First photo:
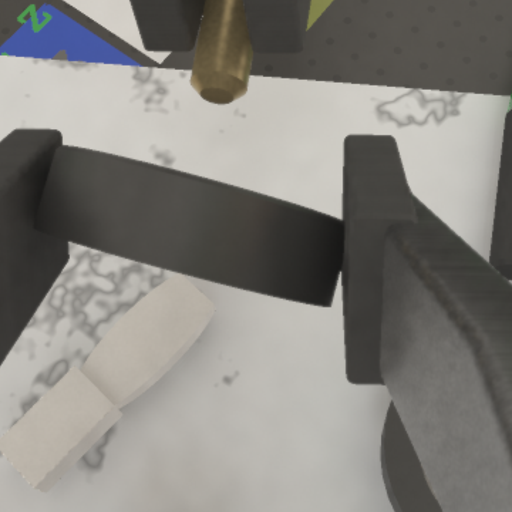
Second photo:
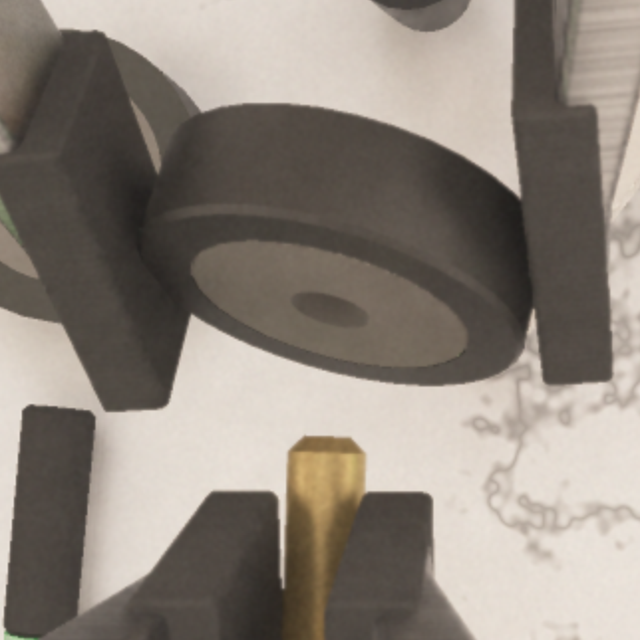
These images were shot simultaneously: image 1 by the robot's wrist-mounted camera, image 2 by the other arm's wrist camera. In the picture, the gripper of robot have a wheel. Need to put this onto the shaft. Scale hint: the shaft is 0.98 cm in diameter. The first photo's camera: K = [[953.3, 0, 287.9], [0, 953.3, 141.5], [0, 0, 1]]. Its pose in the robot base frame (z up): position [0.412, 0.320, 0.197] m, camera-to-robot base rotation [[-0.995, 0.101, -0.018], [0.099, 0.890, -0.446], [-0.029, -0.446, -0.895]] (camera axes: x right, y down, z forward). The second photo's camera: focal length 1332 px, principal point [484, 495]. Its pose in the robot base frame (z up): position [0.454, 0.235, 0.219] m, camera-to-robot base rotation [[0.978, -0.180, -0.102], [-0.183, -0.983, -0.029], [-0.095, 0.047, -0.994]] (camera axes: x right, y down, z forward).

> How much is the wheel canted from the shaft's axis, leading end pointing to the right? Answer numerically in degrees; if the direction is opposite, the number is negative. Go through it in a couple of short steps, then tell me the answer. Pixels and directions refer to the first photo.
Leading end at [206, 185]
10 mm back along its center line: [189, 245]
If it were straight, that would be at [196, 243]
The difference has a component of 6.2 px to the left
At about 6.27 px/mm, that's 6.2 / 6.27 = 1.0 mm
Its rear end leans asin(1.0 / 10) = 6° that way, so its leading end points to the right
Answer: 6
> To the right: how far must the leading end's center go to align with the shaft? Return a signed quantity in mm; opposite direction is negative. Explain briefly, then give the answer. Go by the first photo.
Leading end at [206, 185], shaft at [216, 96]
Gap along the axis ≈ 15.7 mm
Pushed straight on, it lands at [220, 101]
Its miss has a component of 4.9 px to the right
Scale that way ≈ 5.94 px/mm
Offset = 4.9 / 5.94 = 0.8 mm
Answer: -0.8
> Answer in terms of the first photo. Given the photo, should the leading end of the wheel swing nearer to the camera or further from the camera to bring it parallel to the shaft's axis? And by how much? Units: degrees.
Further, 19°
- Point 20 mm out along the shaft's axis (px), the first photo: [197, 206]
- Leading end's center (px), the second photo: [330, 310]
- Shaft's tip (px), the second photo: [327, 436]
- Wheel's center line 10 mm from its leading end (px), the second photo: [350, 238]
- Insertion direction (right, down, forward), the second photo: [-0.04, 1.00, 0.04]
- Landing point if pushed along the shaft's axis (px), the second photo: [326, 436]
